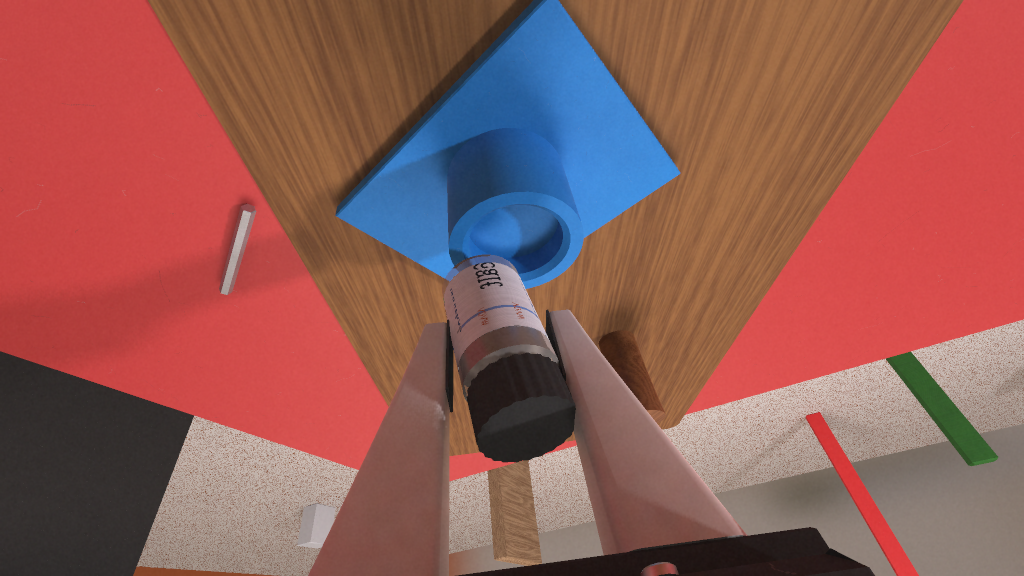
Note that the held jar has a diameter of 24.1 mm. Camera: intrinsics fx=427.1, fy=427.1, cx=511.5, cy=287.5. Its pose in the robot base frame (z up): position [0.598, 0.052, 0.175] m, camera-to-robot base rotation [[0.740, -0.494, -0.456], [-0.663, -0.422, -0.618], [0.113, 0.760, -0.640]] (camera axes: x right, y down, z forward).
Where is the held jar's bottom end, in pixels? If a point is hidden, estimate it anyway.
(480, 284)
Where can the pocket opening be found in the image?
(516, 247)
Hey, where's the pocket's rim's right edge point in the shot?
(564, 241)
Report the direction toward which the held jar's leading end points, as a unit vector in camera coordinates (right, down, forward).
[-0.25, -0.59, 0.76]
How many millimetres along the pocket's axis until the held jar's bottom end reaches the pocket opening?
9.1 mm
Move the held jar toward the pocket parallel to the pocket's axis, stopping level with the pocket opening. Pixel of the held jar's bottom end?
(478, 262)
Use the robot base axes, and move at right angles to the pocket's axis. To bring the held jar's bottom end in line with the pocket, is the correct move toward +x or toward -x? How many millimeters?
13.1 mm +x
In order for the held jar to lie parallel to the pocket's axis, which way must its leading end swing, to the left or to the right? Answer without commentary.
Right
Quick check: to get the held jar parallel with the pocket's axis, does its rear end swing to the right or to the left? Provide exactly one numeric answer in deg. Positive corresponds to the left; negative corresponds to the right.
9
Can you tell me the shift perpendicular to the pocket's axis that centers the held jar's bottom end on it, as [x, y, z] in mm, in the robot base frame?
[13.1, -4.1, 0.0]
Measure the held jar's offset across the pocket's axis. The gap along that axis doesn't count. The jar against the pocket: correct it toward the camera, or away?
toward the camera
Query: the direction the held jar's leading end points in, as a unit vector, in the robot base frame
[-0.24, -0.05, -0.97]
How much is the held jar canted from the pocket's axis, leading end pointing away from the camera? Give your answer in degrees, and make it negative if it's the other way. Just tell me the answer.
11
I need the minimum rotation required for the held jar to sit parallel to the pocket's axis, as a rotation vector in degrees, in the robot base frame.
[3, -14, 0]
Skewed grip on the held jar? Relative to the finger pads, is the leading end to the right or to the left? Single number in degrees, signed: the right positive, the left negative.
-8
